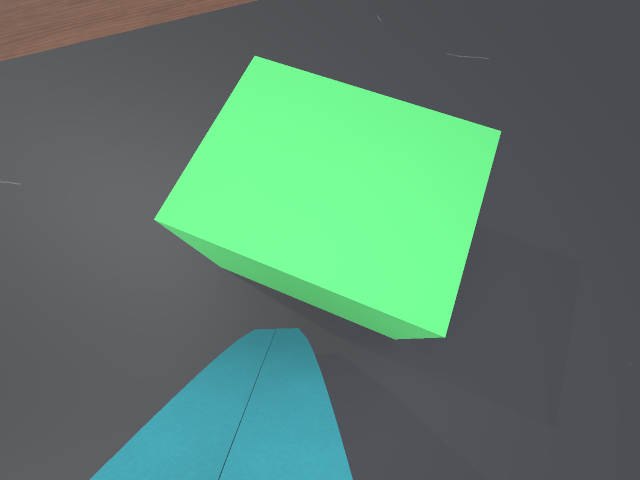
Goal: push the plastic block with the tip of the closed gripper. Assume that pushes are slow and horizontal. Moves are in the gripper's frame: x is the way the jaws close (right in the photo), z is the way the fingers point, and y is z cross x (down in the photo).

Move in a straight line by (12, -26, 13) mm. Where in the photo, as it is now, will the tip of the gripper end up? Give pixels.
(309, 270)

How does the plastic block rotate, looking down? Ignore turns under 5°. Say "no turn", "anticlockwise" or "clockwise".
no turn

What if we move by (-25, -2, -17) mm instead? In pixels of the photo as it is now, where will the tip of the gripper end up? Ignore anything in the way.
(191, 374)

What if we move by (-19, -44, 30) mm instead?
(238, 224)
